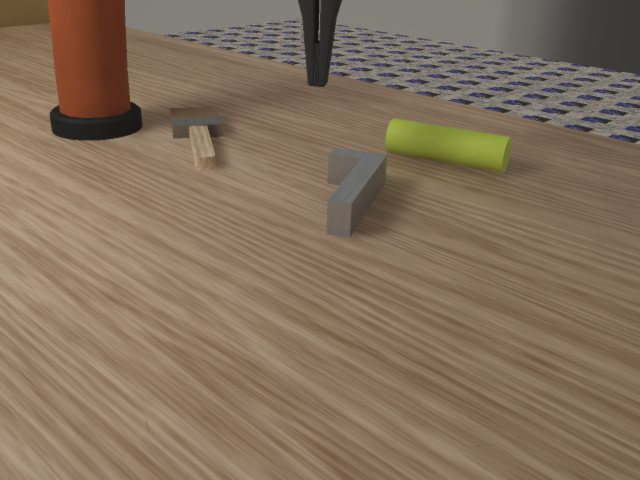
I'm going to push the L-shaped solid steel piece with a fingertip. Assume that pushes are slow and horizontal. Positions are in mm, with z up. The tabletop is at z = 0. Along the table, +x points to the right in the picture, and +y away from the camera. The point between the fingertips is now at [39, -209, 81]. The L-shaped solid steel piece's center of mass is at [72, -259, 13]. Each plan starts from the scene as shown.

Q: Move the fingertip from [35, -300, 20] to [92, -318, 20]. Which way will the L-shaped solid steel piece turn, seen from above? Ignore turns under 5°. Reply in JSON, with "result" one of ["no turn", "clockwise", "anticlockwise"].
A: {"result": "anticlockwise"}

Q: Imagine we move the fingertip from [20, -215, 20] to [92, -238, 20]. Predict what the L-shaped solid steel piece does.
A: It slides, and turns clockwise by about 25° (seen from above).

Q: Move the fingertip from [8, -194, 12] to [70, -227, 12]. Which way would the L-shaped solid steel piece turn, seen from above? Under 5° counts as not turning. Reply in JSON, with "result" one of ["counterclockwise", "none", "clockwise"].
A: {"result": "clockwise"}

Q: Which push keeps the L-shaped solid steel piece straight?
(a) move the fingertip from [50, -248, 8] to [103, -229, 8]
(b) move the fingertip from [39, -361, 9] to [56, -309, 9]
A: (b)

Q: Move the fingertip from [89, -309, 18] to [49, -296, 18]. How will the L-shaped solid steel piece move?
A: It slides, and turns clockwise by about 25° (seen from above).

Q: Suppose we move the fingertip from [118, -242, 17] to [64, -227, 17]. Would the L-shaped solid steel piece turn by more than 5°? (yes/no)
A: yes
